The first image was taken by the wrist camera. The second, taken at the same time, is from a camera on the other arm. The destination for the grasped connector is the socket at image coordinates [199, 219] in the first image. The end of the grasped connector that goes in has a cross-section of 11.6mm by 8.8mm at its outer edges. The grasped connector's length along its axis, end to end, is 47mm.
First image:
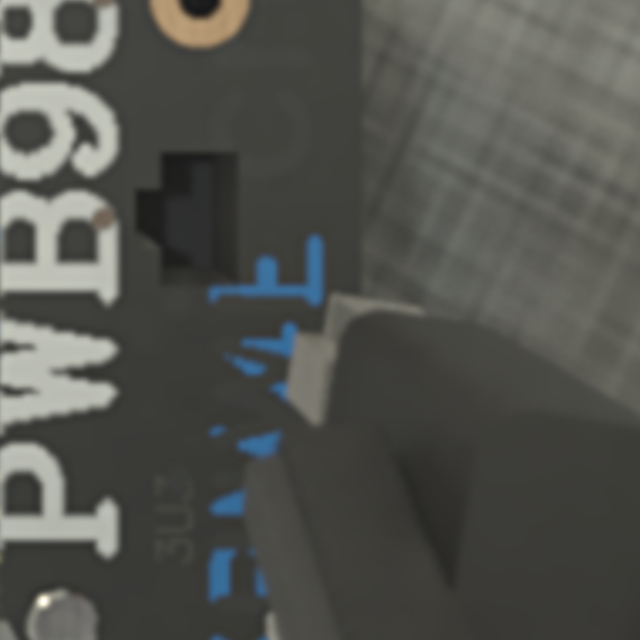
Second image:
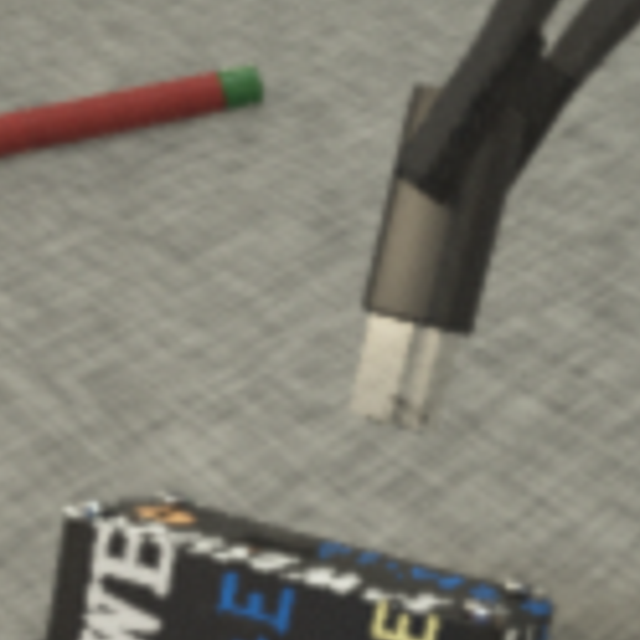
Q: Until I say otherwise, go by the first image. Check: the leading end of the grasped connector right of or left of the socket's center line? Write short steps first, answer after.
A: Tip at (360, 374), socket at (199, 219)
Gap along the axis ≈ 20.3 mm
Pushed straight in, it lands at (306, 335)
Its miss has a component of 106.5 px right
Scale that way ≈ 11.53 px/mm
Offset = 106.5 / 11.53 = 9.2 mm
So: Right

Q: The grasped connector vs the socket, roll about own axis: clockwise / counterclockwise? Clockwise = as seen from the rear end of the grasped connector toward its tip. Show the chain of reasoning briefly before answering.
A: Across its tip, its midline runs from (348, 448) to (372, 300)
Matched to the socket, that would run from (359, 449) to (361, 299)
So it's rolled about 9° clockwise
So: Clockwise

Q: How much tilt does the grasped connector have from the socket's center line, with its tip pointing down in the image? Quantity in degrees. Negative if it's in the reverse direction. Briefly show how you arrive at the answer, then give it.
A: Tip at (360, 374)
30 mm back along its center line: (479, 472)
If it were straight, that would be at (471, 454)
The difference has a component of 18.1 px down in the image
At about 16.03 px/mm, that's 18.1 / 16.03 = 1.1 mm
Its rear end leans asin(1.1 / 30) = 2° that way, so its tip points up in the image
So: -2

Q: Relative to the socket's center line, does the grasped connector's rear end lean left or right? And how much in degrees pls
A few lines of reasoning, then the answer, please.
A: Tip at (360, 374)
30 mm back along its center line: (479, 472)
If it were straight, that would be at (471, 454)
The difference has a component of 8.6 px right
At about 16.02 px/mm, that's 8.6 / 16.02 = 0.5 mm
Its rear end leans asin(0.5 / 30) = 1° that way, so its tip points left
So: Right, 1°

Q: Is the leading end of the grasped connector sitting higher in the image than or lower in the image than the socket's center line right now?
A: Lower

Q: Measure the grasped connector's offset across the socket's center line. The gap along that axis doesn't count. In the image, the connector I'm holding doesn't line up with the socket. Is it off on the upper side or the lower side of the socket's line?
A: lower
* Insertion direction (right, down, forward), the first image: [0.01, 0.01, 1.00]
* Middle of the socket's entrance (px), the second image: (280, 545)
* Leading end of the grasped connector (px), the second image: (392, 423)
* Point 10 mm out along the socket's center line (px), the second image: (292, 478)
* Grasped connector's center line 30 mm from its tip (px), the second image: (441, 222)
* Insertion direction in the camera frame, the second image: [-0.20, 0.97, 0.16]
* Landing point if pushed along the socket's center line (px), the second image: (366, 555)

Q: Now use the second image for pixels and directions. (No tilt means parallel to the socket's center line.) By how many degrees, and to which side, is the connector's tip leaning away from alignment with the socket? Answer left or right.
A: 2 degrees, left

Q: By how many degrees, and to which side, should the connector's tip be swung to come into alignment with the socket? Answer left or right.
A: 2 degrees, right
